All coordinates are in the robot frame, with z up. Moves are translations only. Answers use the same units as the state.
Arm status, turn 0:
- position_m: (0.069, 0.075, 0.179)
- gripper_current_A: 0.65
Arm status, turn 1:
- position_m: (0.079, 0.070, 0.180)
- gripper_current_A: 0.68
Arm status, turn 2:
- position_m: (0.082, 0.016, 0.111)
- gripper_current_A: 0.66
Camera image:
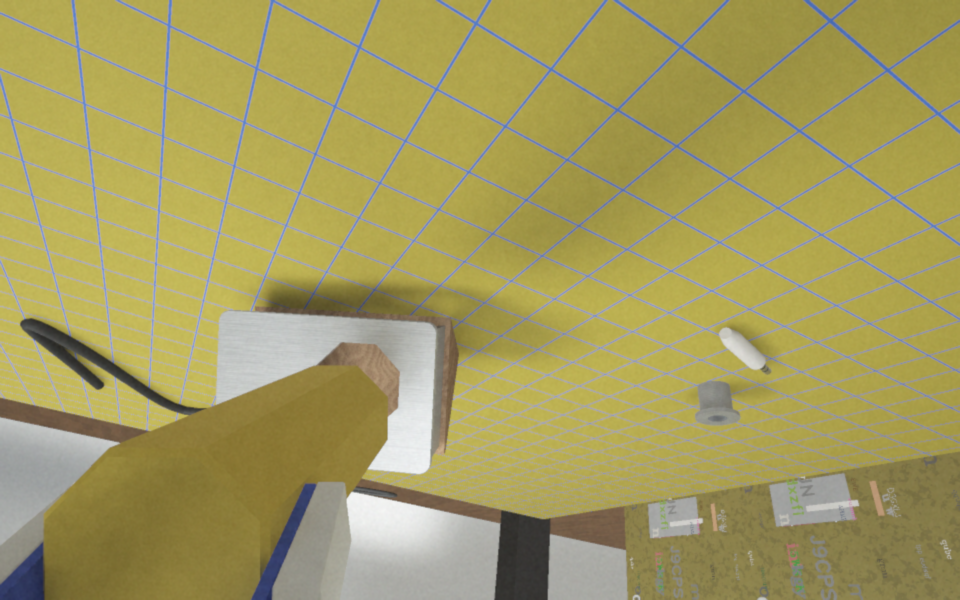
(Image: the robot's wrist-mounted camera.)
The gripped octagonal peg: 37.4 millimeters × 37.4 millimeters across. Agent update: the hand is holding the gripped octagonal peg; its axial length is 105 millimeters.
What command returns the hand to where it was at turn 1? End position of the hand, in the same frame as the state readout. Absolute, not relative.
(0.079, 0.070, 0.180)
